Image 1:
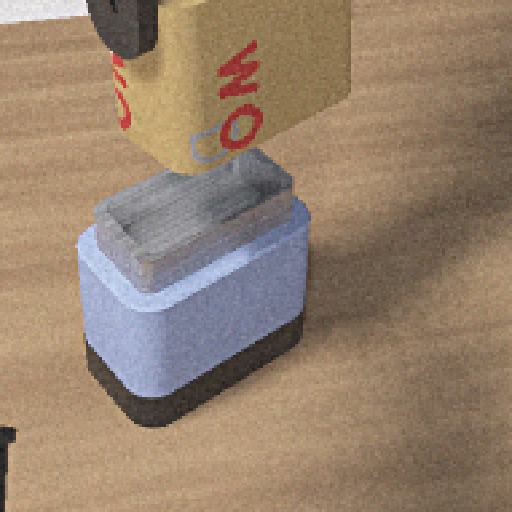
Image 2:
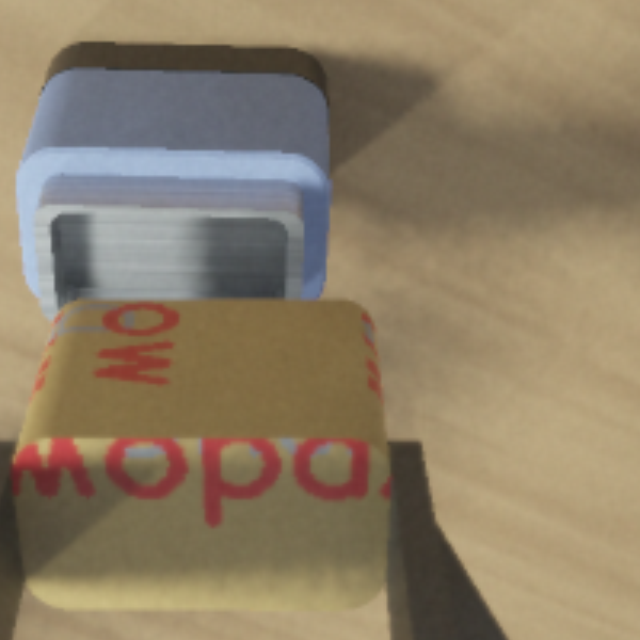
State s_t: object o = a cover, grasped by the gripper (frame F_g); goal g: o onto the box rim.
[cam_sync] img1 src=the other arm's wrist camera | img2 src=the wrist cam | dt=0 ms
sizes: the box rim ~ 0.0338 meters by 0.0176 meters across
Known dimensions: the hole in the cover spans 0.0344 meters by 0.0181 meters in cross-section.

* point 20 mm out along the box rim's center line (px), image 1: [194, 108]
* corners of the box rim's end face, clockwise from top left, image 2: [31, 204], [305, 211], [299, 331], [42, 324]
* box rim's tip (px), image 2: [169, 269]
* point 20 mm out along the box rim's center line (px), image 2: [158, 360]
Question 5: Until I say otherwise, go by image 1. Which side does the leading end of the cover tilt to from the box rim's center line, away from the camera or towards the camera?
towards
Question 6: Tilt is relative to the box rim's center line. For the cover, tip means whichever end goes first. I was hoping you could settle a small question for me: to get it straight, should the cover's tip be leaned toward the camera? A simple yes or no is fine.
No
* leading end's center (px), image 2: [214, 379]
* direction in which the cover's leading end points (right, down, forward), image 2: [0.02, -0.58, 0.82]
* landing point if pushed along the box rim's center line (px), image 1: [235, 190]
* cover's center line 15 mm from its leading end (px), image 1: [233, 32]
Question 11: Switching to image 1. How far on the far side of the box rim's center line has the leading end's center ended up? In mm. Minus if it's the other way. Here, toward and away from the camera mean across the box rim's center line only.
1.4
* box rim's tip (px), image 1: [195, 195]
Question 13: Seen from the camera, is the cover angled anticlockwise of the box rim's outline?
Yes
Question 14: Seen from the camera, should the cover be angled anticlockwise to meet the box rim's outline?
No
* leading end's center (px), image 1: [237, 108]
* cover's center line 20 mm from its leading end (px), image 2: [207, 472]
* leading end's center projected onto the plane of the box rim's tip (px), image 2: [221, 292]
